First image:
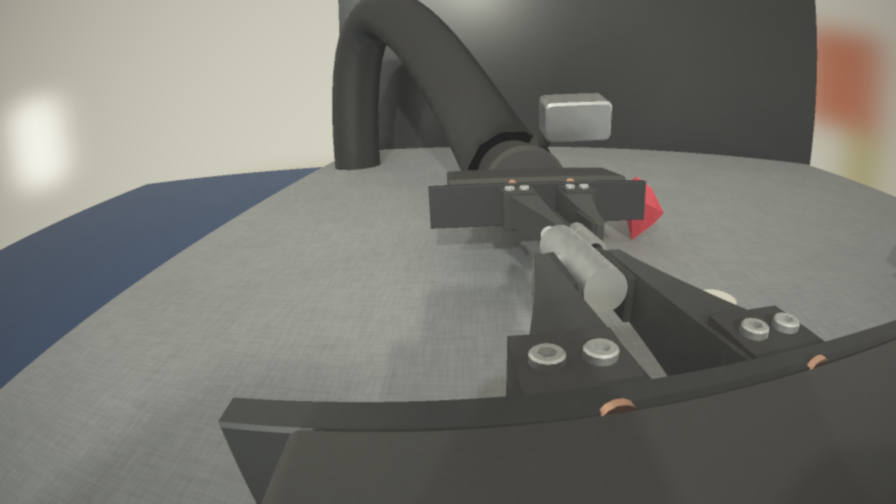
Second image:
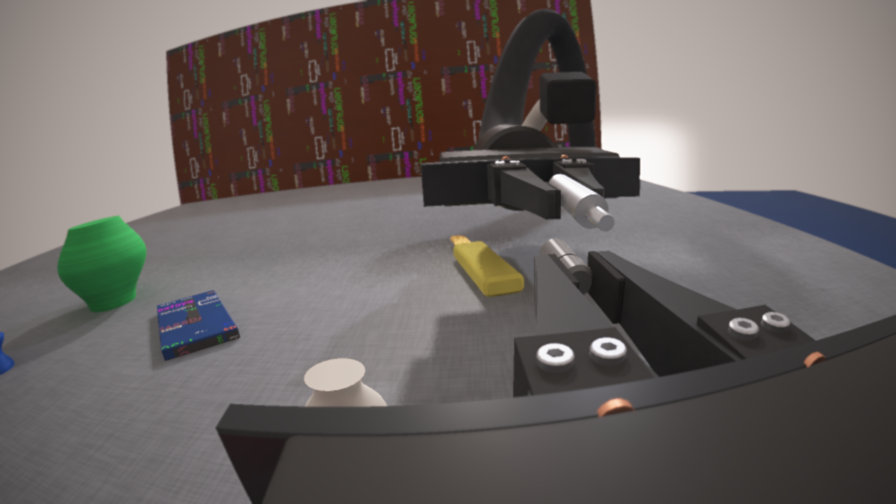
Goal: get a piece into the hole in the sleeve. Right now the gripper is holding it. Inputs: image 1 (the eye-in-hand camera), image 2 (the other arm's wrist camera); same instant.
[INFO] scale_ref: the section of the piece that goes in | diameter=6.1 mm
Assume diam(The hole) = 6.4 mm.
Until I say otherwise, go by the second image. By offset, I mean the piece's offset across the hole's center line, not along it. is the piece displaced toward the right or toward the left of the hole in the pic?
toward the right
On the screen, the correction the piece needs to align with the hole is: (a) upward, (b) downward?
(b) downward
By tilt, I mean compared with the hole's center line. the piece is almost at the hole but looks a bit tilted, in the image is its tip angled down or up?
its tip is angled down.
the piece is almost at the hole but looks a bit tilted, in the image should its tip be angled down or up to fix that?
its tip should be angled up.
